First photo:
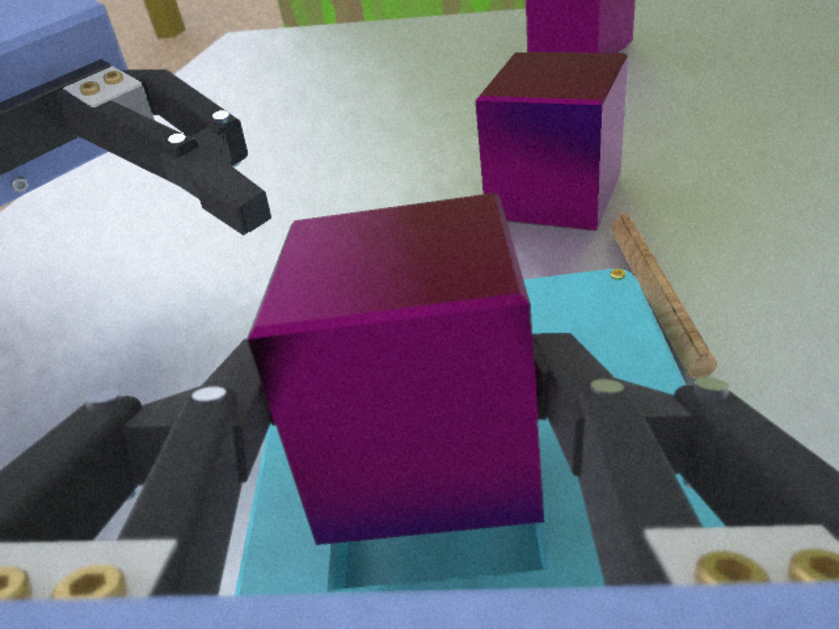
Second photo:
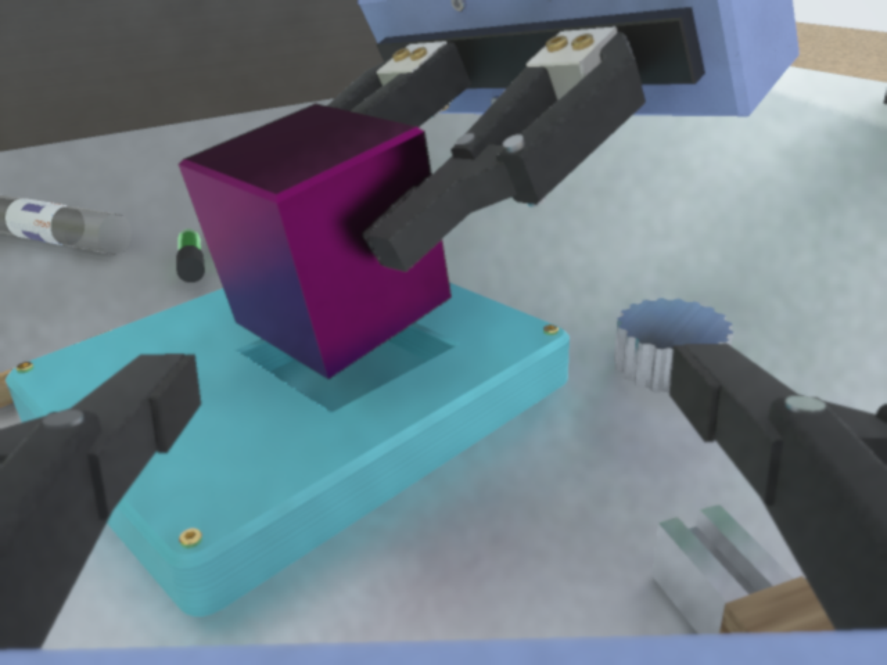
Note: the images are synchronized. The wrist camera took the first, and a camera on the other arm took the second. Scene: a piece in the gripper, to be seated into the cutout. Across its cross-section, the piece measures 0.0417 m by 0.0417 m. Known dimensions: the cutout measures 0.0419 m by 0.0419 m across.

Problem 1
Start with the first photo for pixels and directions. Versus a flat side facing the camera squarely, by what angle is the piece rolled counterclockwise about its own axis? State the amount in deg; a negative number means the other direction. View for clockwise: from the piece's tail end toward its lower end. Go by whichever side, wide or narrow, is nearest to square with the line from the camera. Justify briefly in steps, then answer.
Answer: Across its lower end, its midline runs from (335, 467) to (522, 447)
Square to the camera, that would run from (334, 475) to (520, 440)
So it's rolled about 6° clockwise
=> -6
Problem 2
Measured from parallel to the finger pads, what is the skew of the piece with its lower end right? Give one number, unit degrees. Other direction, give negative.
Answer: +8
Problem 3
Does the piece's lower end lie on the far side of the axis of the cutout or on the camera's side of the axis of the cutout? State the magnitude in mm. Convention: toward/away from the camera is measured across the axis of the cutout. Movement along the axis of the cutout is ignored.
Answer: 0.0 mm
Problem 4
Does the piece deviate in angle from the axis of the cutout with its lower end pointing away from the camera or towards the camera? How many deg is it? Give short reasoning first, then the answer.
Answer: If it were straight, the piece would be seen about 39° from end-on
It's seen about 47° from end-on
Its tail end leans 47 - 39 = 8° away from the camera, so its lower end points towards the camera
=> 8° towards
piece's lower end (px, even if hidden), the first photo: (427, 457)
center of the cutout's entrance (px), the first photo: (433, 487)
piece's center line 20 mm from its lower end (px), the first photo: (413, 381)
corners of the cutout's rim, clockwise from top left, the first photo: (345, 424), (516, 405), (546, 567), (332, 586)
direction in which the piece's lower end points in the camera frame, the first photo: [0.14, 0.84, 0.52]
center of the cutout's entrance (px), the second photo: (347, 346)
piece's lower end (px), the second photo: (343, 314)
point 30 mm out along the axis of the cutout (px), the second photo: (335, 245)
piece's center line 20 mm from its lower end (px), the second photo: (326, 248)
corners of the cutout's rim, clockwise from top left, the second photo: (240, 349), (359, 297), (455, 343), (332, 409)
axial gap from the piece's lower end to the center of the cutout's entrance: 10.2 mm
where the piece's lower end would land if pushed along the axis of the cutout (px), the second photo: (347, 346)
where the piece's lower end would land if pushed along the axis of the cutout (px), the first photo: (433, 487)
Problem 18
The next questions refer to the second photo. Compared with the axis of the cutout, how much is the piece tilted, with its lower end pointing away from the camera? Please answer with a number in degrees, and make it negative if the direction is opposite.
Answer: +5
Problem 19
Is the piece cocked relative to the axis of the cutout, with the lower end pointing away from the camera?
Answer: yes
